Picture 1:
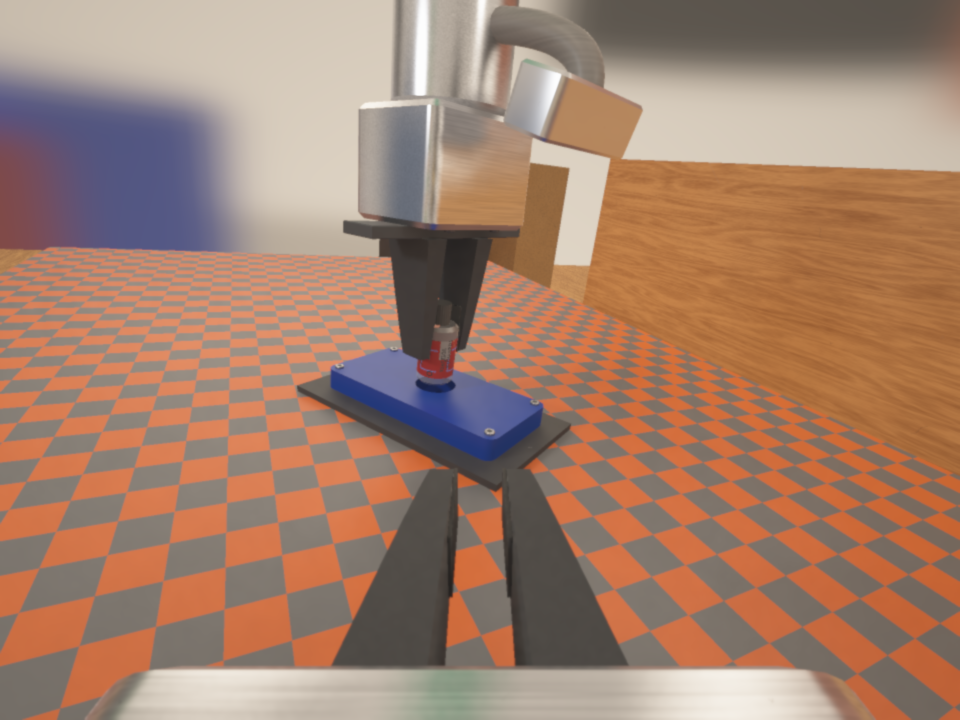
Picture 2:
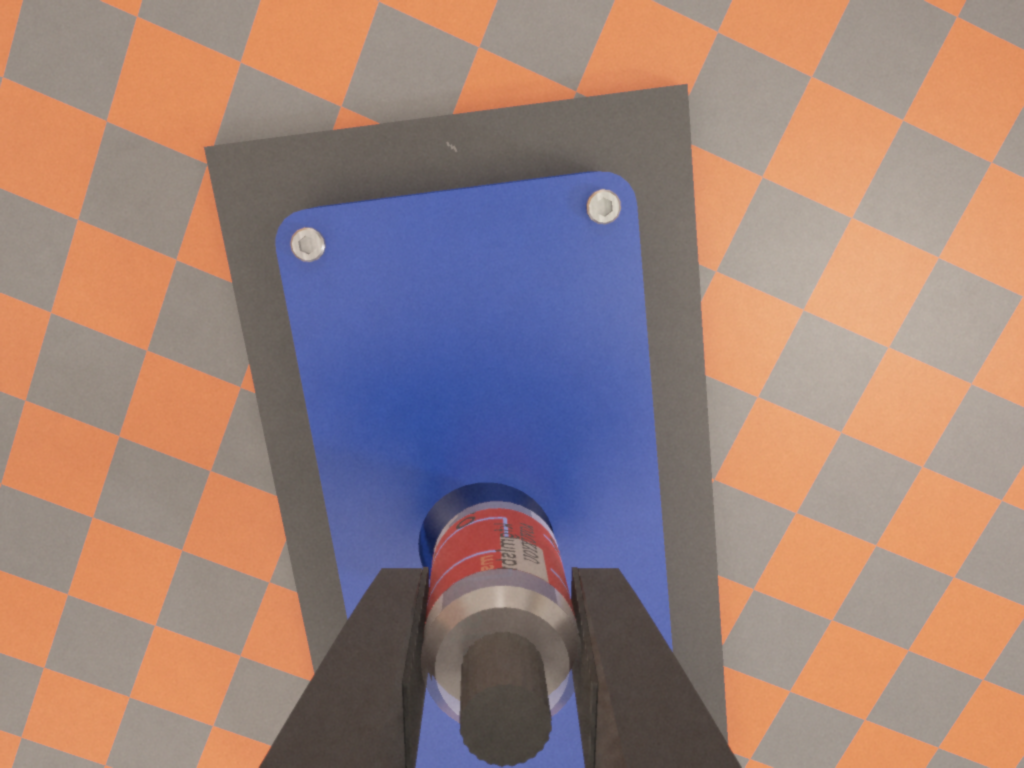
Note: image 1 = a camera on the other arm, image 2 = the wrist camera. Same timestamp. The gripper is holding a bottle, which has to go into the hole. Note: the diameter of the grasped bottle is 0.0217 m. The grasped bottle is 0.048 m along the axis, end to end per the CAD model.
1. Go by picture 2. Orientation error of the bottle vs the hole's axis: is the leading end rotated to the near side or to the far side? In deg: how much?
Far side, 2.9°

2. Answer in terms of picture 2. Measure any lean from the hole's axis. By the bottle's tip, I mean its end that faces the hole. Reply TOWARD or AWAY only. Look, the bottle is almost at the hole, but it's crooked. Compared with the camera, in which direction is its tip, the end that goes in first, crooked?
AWAY

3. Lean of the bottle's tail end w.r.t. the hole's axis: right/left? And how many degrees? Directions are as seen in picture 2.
Right, 0.9°

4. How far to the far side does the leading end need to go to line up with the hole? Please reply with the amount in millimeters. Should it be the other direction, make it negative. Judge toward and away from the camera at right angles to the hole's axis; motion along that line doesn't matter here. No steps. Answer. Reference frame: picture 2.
0
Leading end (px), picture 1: (434, 378)
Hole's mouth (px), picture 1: (435, 384)
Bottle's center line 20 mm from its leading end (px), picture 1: (437, 347)
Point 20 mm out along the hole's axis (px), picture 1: (438, 353)
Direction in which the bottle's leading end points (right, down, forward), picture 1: [-0.14, 0.91, 0.40]
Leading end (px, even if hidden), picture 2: (496, 556)
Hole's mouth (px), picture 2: (486, 546)
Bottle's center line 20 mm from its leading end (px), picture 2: (499, 611)
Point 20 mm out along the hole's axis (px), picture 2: (486, 604)
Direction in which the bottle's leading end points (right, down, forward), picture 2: [-0.03, -0.21, 0.98]
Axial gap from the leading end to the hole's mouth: 4 mm
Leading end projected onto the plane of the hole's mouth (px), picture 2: (496, 546)
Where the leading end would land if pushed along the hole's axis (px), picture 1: (433, 384)

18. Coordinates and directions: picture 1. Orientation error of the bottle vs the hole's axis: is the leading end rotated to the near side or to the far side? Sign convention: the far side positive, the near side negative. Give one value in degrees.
+2.7

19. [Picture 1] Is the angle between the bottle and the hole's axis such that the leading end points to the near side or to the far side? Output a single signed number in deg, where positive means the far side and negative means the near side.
+2.7
